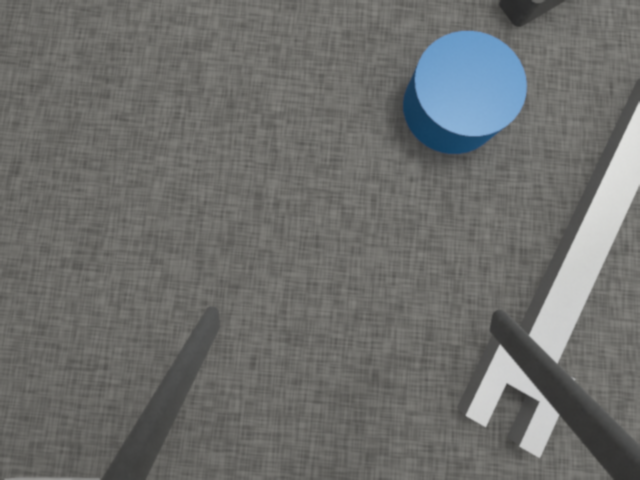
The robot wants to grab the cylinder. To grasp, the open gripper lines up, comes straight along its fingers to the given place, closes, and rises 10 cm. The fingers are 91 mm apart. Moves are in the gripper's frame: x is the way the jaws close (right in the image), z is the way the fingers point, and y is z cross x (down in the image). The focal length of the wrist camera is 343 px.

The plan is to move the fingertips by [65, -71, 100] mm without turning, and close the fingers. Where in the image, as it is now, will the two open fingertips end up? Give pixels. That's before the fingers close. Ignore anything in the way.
[379, 109] and [543, 112]

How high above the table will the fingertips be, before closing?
19 mm

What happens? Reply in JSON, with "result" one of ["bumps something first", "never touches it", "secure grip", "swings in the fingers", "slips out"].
{"result": "secure grip"}
